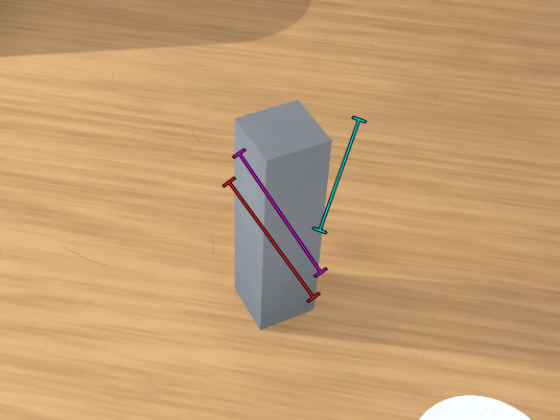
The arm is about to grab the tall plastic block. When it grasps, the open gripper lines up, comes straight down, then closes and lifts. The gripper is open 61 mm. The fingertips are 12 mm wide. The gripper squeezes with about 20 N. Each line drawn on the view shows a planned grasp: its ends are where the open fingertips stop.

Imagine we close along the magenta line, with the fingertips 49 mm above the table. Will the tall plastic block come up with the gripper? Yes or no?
Yes
